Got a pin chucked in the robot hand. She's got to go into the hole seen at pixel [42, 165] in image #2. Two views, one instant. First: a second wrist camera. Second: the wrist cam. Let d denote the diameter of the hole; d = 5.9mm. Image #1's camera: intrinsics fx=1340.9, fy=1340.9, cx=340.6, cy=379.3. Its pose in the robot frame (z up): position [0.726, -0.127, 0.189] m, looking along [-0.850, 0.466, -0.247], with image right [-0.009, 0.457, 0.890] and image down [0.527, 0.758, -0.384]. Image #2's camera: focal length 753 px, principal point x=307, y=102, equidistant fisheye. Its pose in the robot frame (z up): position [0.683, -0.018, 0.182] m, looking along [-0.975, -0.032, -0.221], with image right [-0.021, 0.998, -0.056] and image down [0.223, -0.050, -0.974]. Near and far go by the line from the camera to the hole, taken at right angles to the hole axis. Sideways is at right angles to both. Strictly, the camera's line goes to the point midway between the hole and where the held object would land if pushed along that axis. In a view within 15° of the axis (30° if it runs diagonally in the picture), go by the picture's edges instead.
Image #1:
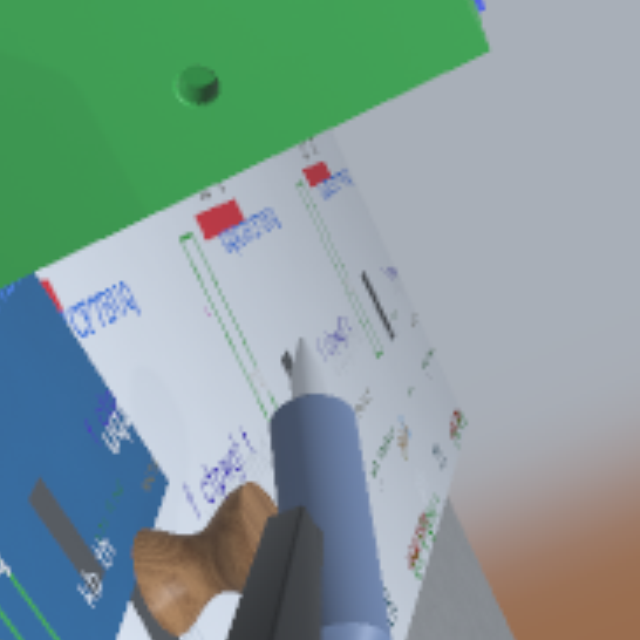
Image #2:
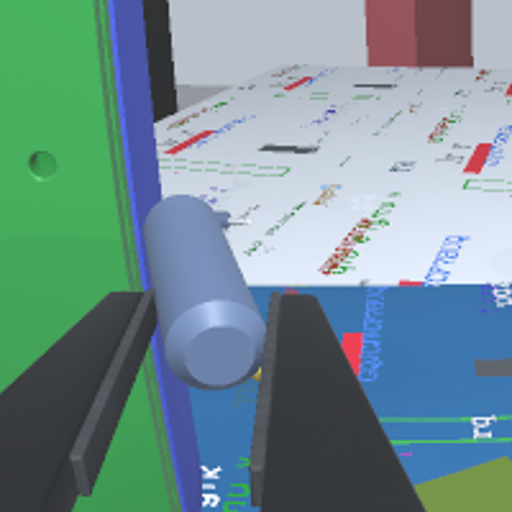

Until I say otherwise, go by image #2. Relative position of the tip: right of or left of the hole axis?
Right
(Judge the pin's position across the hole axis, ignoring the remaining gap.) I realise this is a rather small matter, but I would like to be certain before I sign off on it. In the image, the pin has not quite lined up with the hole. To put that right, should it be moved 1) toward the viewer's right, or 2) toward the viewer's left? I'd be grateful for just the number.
2
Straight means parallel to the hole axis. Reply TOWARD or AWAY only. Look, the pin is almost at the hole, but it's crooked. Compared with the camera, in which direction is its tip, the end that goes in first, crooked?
AWAY
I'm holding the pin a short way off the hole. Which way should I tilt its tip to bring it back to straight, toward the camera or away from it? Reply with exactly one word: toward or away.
toward
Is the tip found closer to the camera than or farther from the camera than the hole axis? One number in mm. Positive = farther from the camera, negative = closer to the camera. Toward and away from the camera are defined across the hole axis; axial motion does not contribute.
-17.8
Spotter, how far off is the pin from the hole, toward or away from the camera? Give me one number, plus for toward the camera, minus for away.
+17.8 mm
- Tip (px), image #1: x=301, y=338
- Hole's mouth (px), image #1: x=196, y=87
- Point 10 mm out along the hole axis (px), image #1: x=193, y=118
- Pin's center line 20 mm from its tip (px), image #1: x=315, y=446
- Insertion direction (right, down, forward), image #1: [-0.04, -0.61, 0.79]
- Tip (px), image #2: x=171, y=196
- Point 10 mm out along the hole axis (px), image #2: x=29, y=180
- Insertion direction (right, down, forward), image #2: [-0.09, -0.22, 0.97]
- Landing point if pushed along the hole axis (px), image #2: x=182, y=153
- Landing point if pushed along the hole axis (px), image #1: x=298, y=242
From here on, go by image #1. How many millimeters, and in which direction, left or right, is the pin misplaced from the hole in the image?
15.9 mm, right
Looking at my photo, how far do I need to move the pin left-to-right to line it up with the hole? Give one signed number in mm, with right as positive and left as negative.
-15.9 mm
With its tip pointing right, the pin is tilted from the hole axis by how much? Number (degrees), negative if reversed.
-5
